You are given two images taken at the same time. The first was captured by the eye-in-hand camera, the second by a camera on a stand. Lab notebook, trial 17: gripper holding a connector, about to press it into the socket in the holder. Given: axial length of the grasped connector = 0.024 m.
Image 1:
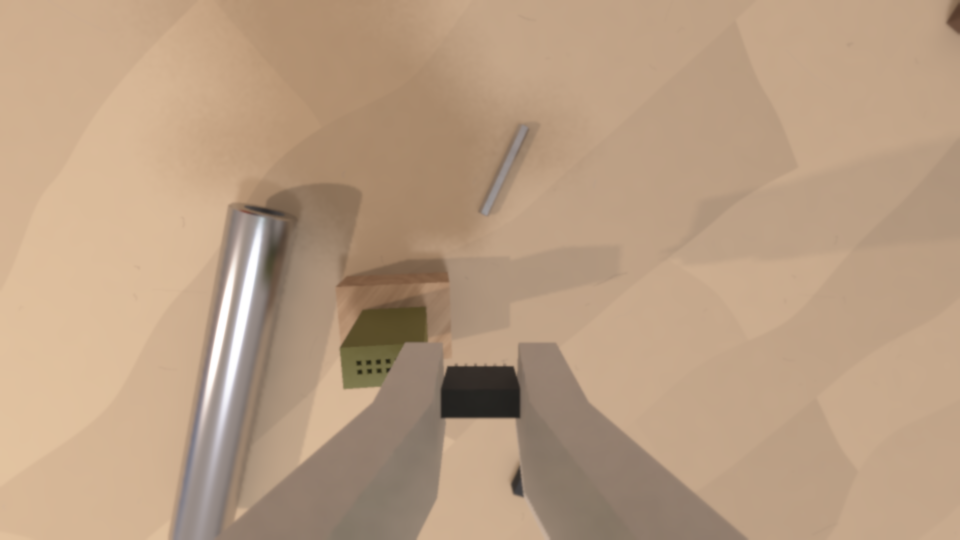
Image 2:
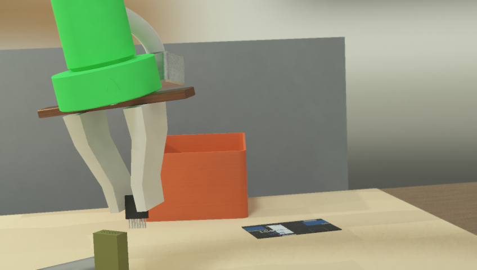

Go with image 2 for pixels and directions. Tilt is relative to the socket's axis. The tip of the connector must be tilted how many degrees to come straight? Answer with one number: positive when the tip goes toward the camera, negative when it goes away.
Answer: -11°
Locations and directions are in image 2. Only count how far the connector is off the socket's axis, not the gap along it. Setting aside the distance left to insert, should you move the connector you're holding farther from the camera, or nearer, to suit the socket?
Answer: Farther
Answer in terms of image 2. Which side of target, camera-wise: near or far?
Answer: Near.
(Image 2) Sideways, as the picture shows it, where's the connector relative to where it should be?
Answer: Too far right
